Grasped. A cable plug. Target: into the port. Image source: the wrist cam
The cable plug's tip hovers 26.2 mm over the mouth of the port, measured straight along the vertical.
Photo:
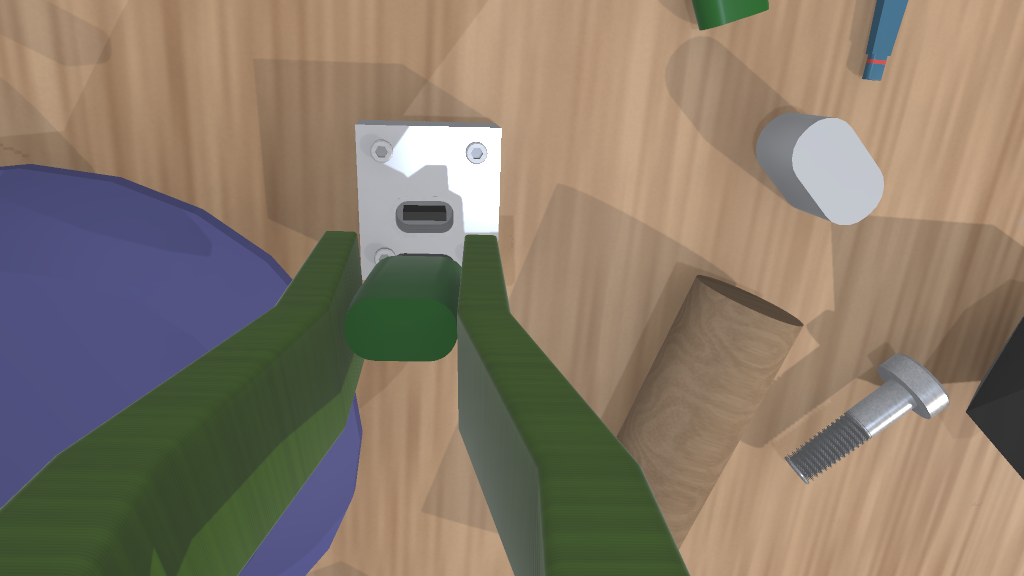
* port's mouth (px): (424, 217)
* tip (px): (423, 270)
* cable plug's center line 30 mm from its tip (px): (403, 322)
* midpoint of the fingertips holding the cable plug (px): (414, 293)
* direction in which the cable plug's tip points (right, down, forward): [-0.04, -0.28, 0.96]
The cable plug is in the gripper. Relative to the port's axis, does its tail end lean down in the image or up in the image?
up
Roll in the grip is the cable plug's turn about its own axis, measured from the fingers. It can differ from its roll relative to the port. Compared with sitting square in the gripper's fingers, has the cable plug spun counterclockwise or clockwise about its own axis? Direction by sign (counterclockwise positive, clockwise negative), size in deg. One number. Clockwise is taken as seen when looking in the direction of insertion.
0.0
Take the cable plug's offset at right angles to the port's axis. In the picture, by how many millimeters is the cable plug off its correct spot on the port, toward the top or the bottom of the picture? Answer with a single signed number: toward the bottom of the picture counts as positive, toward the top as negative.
+4.4 mm
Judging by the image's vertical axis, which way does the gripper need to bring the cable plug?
Up
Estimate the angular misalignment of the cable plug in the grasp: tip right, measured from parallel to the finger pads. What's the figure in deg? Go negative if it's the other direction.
-0.7
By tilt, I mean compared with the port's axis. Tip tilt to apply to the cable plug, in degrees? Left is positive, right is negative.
+5.8°
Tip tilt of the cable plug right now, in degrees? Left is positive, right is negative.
-5.8°
